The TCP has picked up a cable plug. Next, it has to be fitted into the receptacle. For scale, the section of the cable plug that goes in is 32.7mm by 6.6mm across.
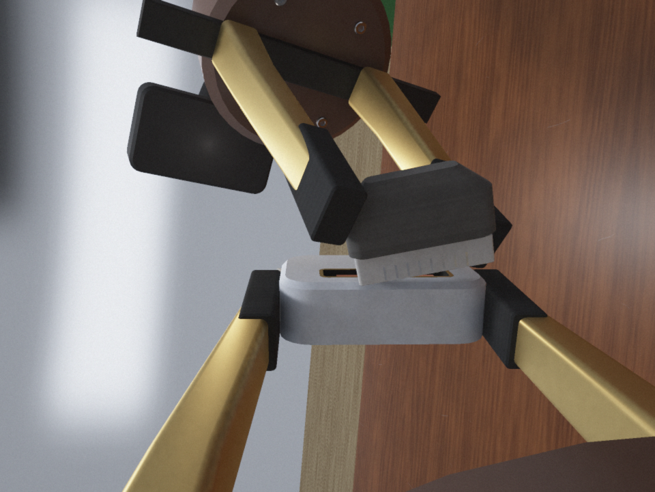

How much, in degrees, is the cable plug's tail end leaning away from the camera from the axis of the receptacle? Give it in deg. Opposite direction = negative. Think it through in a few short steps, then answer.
If it were straight, the cable plug would be seen about 76° from end-on
It's seen about 64° from end-on
Its tail end leans 76 - 64 = 12° toward the camera, so its leading end points away from the camera
=> -12

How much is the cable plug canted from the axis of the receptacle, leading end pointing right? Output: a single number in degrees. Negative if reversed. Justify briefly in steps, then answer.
Leading end at [424, 268]
20 mm back along its center line: [413, 191]
If it were straight, that would be at [428, 187]
The difference has a component of 15.2 px left
At about 4.33 px/mm, that's 15.2 / 4.33 = 3.5 mm
Its tail end leans asin(3.5 / 20) = 10° that way, so its leading end points right
=> 10

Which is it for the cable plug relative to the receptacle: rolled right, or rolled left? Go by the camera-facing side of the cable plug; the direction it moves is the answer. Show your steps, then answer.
Across its leading end, its midline runs from [358, 280] to [491, 256]
Matched to the receptacle, that would run from [359, 282] to [490, 255]
So it's rolled about 3° left
=> Left

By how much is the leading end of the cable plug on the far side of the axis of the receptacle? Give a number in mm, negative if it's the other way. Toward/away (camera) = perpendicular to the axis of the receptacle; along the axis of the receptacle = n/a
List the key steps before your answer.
Leading end at [424, 268], receptacle at [385, 272]
Gap along the axis ≈ 3.9 mm
Pushed straight in, it lands at [423, 284]
Its miss has a component of 9.5 px toward the camera
Scale that way ≈ 1.02 px/mm
Offset = 9.5 / 1.02 = 9.3 mm
=> -9.3

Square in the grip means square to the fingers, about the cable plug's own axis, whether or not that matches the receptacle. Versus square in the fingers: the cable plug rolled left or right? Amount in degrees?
Left, 23°

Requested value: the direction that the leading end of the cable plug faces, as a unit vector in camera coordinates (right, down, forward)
[0.20, 0.91, 0.36]
